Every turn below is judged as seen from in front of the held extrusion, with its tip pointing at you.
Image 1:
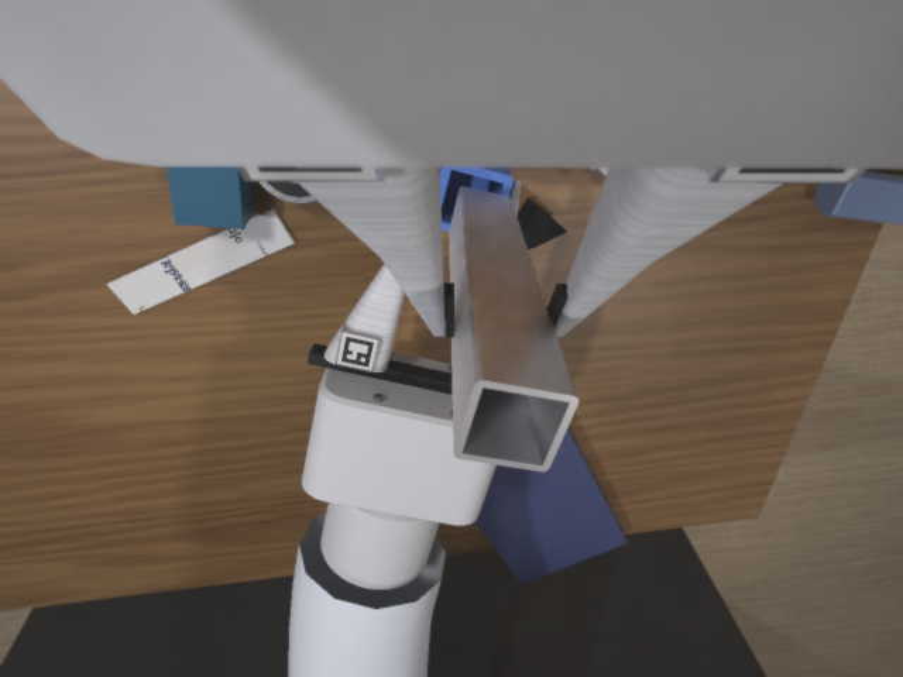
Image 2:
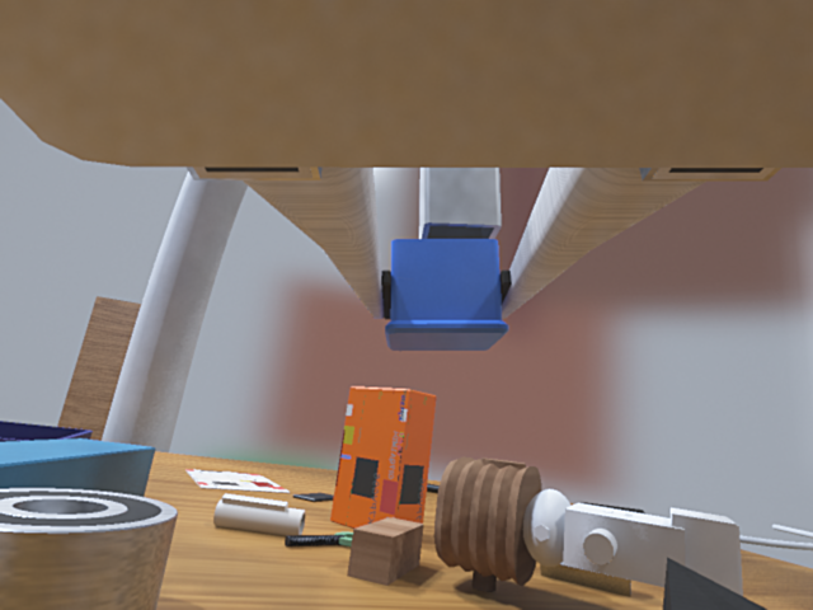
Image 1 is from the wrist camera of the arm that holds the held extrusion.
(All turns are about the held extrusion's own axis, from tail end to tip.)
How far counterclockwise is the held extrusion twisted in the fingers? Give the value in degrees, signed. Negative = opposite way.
12.7

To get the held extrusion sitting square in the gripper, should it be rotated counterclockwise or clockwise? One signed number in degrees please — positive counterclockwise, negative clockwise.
-12.7

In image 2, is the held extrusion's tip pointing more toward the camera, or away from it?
Toward
